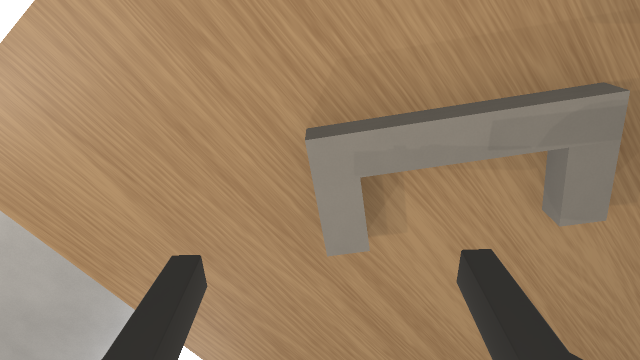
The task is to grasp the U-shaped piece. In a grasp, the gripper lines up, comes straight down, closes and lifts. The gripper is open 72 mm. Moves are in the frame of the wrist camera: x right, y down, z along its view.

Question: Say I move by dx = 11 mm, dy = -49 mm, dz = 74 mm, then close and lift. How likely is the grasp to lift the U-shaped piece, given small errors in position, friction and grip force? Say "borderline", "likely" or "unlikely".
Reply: unlikely

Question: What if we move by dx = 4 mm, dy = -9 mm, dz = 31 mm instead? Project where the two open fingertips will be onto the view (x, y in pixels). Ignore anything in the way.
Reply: [240, 226] and [438, 222]

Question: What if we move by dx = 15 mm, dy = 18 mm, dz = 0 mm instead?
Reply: [257, 334] and [512, 330]
